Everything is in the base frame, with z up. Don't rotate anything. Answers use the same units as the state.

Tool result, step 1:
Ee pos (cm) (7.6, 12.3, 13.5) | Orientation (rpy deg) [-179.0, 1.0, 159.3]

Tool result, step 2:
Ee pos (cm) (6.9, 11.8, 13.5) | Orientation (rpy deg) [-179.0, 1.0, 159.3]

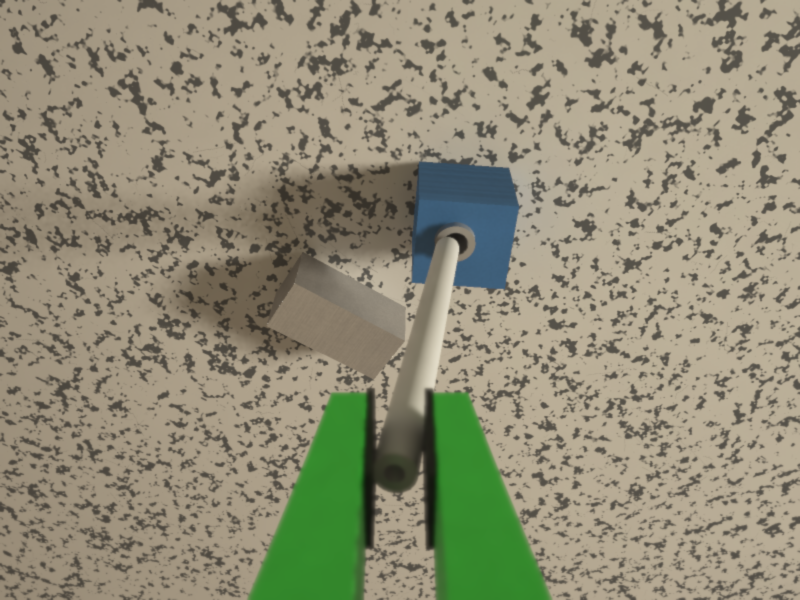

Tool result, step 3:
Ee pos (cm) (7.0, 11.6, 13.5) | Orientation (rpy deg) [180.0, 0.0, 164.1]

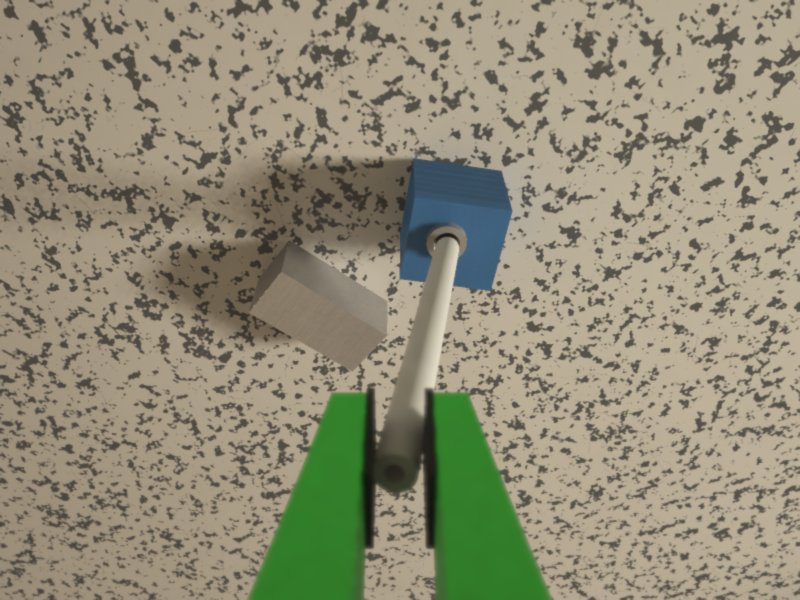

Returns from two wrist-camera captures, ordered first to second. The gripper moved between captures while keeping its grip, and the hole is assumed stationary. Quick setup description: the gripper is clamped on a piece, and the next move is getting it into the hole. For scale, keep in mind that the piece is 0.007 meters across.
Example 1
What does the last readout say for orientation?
[180.0, 0.0, 164.1]
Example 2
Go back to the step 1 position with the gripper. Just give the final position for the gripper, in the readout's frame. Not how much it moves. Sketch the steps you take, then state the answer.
Now at (7.0, 11.6, 13.5)
Move by (0.6, 0.7, 0.0)
x: 7.0 + 0.6 = 7.6
y: 11.6 + 0.7 = 12.3
z: 13.5 + 0.0 = 13.5
Answer: (7.6, 12.3, 13.5)
